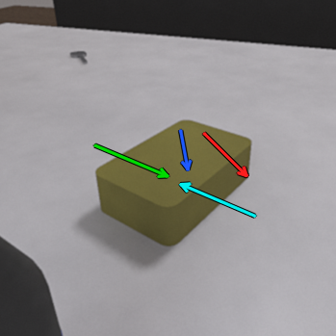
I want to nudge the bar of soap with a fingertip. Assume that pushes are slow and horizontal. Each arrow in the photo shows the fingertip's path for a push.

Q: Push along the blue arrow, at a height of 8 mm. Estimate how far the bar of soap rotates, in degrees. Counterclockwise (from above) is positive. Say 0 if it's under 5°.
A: -13
